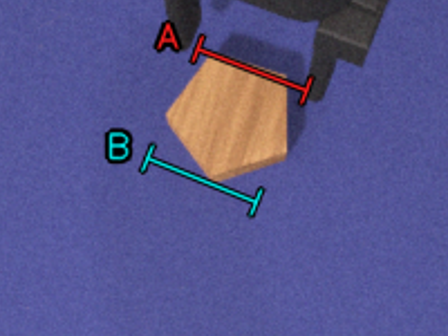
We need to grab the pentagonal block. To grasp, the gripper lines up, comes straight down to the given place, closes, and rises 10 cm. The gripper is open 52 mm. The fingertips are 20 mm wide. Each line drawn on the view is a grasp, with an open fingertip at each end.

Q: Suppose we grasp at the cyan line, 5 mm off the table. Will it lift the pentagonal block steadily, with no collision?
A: No
